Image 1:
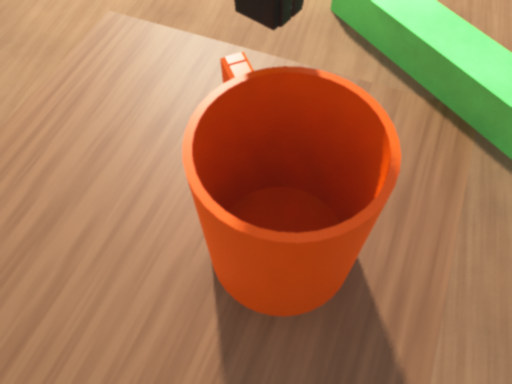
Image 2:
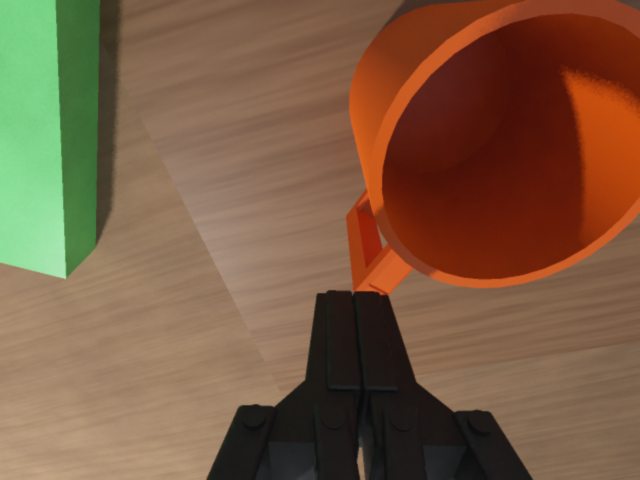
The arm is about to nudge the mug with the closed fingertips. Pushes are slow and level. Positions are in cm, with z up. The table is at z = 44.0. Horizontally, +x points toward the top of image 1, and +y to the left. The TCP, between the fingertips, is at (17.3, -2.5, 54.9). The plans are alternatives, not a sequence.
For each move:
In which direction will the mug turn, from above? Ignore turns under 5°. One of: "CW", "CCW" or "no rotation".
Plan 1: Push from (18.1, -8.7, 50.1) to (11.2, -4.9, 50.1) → CW
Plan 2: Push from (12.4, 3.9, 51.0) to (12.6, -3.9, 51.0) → CW
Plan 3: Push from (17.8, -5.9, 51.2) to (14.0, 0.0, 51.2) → CCW
